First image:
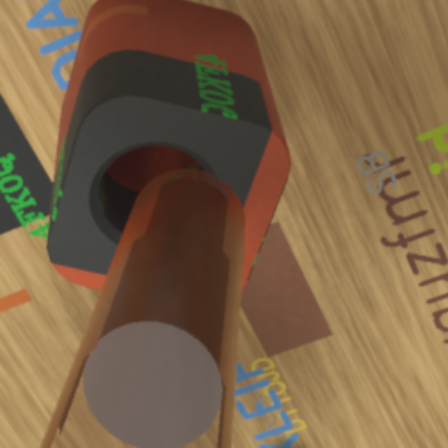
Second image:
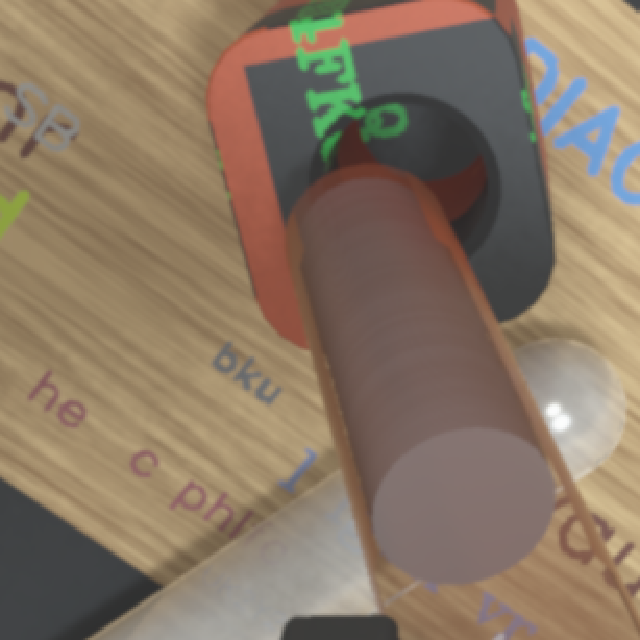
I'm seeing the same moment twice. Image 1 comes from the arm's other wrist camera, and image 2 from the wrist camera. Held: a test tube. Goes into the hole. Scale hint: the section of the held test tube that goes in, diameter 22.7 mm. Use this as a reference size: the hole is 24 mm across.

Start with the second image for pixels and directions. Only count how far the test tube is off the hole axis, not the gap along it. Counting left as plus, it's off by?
5 mm
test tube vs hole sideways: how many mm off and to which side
5 mm, left
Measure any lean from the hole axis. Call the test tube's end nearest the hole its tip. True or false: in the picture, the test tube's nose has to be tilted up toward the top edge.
False
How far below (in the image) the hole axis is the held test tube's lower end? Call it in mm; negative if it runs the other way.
4
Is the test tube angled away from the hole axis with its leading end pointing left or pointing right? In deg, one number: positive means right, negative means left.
-13
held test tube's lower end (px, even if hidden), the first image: [188, 221]
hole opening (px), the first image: [155, 199]
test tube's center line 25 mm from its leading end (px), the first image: [178, 268]
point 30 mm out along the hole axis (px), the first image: [160, 287]
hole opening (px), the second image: [404, 188]
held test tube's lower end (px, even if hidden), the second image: [365, 237]
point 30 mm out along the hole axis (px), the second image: [389, 244]
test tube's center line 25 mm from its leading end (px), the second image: [395, 318]
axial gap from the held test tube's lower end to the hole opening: 11 mm
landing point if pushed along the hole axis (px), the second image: [371, 217]
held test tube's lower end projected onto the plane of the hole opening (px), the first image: [185, 192]
